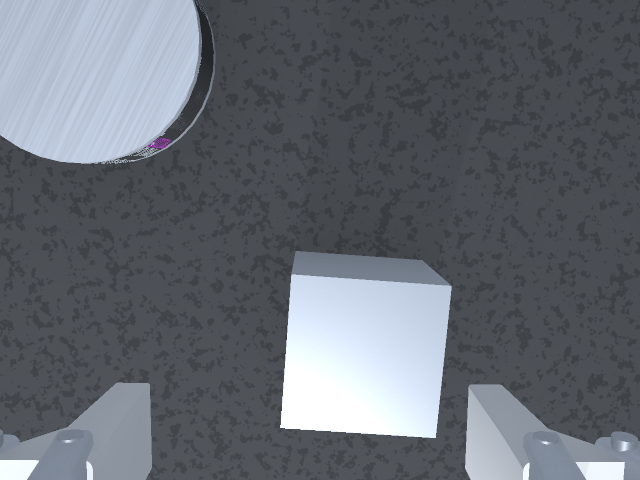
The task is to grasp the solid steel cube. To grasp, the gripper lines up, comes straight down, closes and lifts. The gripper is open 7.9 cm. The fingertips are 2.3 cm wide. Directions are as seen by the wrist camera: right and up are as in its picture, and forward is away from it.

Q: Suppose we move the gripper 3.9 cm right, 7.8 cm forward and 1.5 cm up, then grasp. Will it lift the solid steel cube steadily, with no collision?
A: No.

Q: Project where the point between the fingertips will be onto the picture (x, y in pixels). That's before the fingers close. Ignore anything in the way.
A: (415, 323)
